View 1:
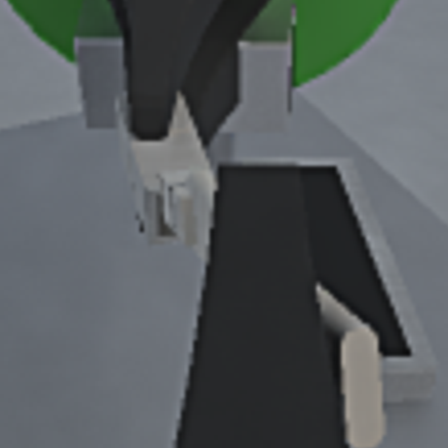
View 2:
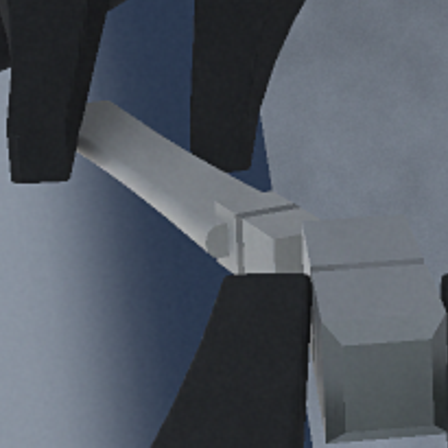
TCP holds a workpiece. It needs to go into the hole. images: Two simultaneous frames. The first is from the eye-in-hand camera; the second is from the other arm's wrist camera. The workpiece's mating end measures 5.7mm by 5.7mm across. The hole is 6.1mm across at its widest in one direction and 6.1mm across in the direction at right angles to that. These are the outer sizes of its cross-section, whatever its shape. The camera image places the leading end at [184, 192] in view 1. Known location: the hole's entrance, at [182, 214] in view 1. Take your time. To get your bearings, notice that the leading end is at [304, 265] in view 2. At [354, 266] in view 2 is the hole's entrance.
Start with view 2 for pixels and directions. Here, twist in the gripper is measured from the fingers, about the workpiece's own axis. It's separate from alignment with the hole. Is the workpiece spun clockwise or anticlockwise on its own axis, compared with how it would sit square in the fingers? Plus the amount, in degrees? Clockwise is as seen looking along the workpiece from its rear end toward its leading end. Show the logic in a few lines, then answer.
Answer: Across its leading end, its midline runs from [303, 232] to [305, 298]
Square in the fingers, that would run from [303, 232] to [305, 298]
So it's rolled about 0°
So: 0°
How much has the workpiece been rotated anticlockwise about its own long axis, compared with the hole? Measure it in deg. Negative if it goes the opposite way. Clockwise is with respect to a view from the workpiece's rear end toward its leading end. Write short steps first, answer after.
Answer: Across its leading end, its midline runs from [303, 232] to [305, 298]
Matched to the hole, that would run from [303, 232] to [305, 298]
So it's rolled about 0°
So: 0
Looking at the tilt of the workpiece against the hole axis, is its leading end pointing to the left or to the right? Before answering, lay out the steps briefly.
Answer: Leading end at [304, 265]
50 mm back along its center line: [125, 147]
If it were straight, that would be at [277, 122]
The difference has a component of 151.8 px to the left
At about 8.67 px/mm, that's 151.8 / 8.67 = 17.5 mm
Its rear end leans asin(17.5 / 50) = 20° that way, so its leading end points to the right
So: right
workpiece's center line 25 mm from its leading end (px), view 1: [230, 244]
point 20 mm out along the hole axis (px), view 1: [217, 312]
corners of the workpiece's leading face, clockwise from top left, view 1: [158, 173], [204, 166], [209, 212], [163, 219]
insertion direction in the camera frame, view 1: [-0.22, -0.60, 0.77]
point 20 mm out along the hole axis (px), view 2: [334, 197]
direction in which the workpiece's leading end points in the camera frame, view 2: [0.45, 0.03, -0.89]
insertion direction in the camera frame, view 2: [0.11, 0.07, -0.99]
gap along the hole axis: 1.5 mm
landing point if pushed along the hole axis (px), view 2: [305, 271]
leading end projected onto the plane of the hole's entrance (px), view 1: [181, 186]
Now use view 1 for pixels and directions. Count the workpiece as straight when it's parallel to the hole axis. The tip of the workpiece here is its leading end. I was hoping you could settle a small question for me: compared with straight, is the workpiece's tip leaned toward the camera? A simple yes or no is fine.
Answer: No
